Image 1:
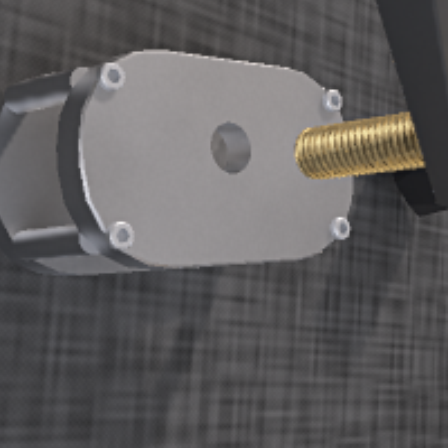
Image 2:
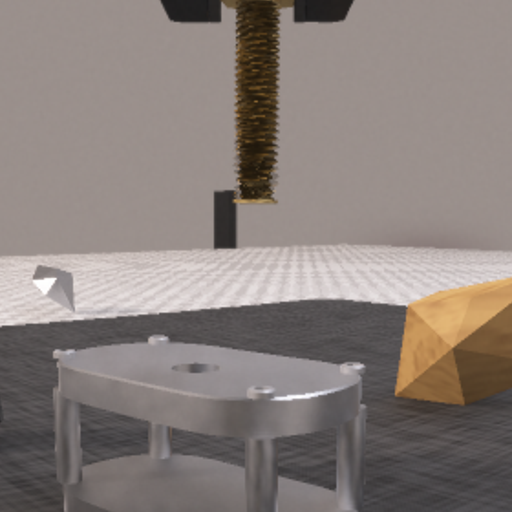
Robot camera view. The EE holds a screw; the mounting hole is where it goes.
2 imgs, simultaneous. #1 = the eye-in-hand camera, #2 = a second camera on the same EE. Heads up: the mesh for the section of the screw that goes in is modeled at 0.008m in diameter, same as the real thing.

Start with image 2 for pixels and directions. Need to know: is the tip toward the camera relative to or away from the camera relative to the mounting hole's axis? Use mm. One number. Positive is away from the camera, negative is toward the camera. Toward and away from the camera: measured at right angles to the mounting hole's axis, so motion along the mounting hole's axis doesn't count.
-3.4
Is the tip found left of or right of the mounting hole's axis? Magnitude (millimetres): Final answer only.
10.3 mm right
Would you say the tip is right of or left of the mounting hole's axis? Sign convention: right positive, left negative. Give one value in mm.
10.3
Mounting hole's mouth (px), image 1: [231, 148]
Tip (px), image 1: [312, 154]
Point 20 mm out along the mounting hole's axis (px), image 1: [315, 134]
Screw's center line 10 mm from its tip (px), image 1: [362, 147]
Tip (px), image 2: [255, 203]
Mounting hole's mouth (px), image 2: [196, 367]
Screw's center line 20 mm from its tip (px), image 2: [257, 86]
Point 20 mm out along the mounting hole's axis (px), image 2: [195, 254]
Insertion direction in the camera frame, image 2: [0.00, 1.00, 0.03]
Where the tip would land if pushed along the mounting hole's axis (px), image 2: [255, 371]
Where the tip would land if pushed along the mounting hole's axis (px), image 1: [185, 172]
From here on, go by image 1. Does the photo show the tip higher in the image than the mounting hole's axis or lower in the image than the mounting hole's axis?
Lower
